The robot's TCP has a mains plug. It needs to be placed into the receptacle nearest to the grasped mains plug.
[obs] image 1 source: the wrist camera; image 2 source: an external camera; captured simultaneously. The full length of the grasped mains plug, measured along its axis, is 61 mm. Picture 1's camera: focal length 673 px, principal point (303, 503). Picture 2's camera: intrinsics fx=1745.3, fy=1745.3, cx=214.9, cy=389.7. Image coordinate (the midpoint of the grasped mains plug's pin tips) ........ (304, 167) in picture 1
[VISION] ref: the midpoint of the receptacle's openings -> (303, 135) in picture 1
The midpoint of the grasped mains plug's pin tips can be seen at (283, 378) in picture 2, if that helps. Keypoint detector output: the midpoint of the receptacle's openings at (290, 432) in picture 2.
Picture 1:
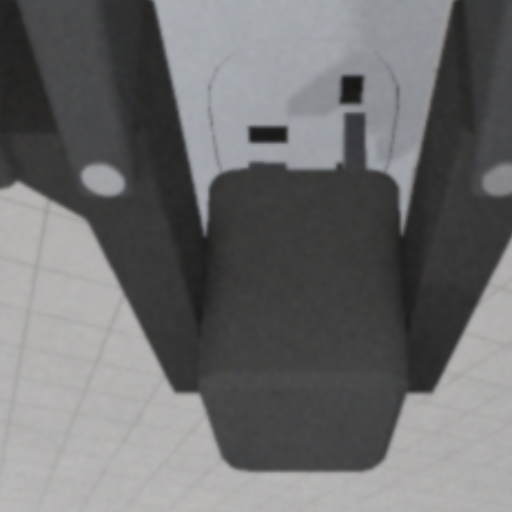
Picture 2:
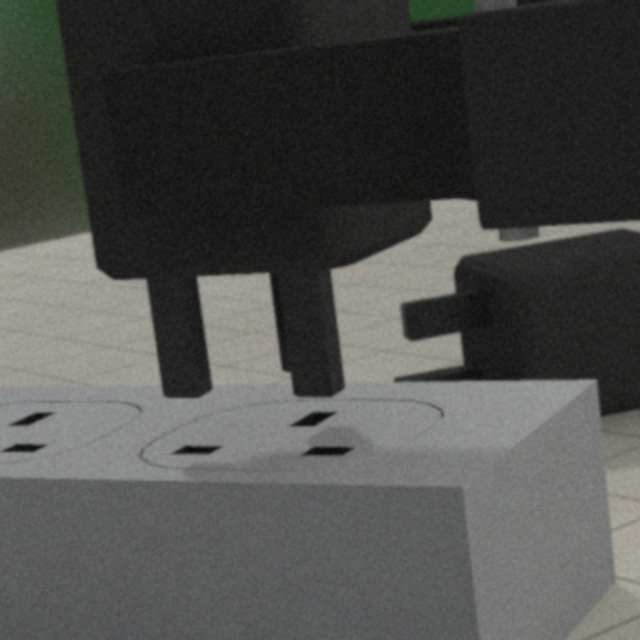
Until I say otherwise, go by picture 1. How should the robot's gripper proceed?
It's lined up and straight, so slide it straight in.
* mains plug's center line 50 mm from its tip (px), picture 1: (303, 382)
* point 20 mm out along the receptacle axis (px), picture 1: (303, 213)
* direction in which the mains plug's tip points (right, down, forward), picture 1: [0.00, -0.96, 0.29]
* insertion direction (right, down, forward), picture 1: [0.00, -0.96, 0.29]
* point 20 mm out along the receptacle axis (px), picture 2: (273, 303)
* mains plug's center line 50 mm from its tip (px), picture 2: (238, 42)
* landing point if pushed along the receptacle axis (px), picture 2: (290, 433)
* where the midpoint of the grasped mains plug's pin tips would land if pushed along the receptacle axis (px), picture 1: (304, 135)
